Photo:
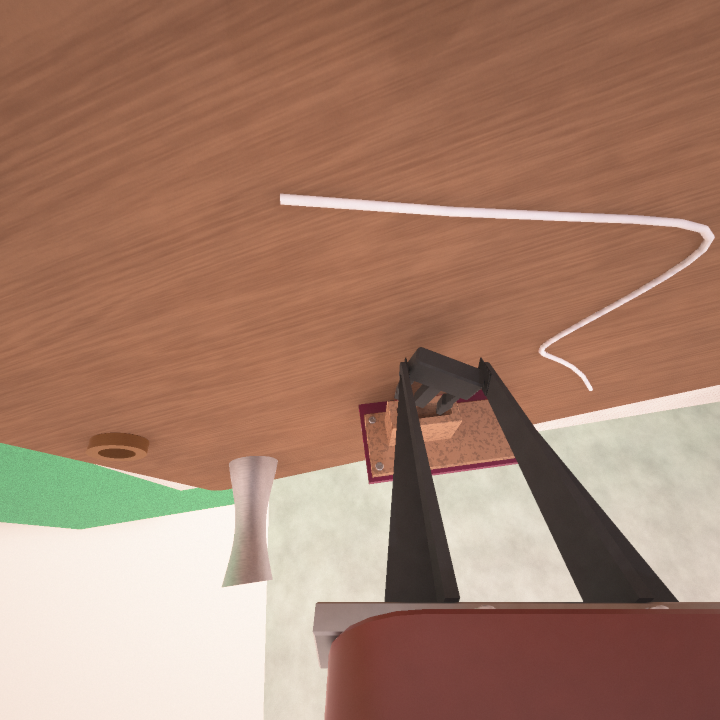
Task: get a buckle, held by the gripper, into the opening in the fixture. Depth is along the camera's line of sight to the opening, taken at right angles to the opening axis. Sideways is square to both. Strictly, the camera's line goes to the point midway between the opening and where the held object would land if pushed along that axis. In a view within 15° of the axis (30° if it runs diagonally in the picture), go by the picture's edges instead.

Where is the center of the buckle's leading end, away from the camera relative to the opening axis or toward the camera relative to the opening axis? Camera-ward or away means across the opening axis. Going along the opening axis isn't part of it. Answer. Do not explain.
toward
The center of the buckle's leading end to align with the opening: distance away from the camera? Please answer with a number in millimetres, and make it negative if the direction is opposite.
3
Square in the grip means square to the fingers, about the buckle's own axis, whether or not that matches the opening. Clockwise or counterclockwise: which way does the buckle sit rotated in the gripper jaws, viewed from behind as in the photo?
Clockwise
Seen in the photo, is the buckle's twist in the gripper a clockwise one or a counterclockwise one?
It's a clockwise twist.
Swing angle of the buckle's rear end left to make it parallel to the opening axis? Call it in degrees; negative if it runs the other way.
14
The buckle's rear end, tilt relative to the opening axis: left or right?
right
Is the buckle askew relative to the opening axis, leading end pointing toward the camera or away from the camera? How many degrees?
toward, 7 degrees
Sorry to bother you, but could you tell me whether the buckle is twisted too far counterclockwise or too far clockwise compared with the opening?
Clockwise
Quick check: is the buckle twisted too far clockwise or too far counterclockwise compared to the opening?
clockwise
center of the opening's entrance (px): [424, 410]
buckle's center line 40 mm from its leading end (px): [451, 366]
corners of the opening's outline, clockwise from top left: [396, 407], [448, 400], [452, 414], [398, 421]
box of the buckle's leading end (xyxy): [393, 387, 442, 415]
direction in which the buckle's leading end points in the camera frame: [-0.27, 0.54, 0.80]
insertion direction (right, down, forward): [0.00, 0.55, 0.84]
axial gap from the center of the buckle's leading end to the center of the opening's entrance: 16 mm
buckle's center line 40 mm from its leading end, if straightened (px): [430, 365]
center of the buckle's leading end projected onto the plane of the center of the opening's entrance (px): [414, 411]
